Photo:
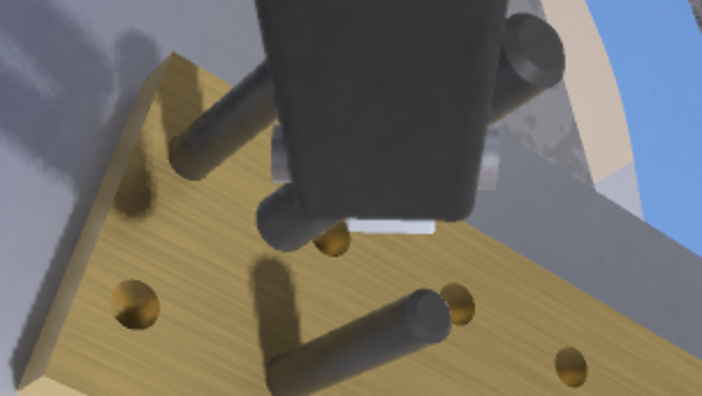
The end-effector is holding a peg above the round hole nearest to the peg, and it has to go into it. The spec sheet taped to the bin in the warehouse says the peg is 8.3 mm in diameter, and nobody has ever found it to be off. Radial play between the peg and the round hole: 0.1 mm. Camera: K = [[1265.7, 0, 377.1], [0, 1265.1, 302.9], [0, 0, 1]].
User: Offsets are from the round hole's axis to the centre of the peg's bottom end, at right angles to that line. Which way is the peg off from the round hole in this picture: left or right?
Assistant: right
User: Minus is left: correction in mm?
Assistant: -2.9 mm
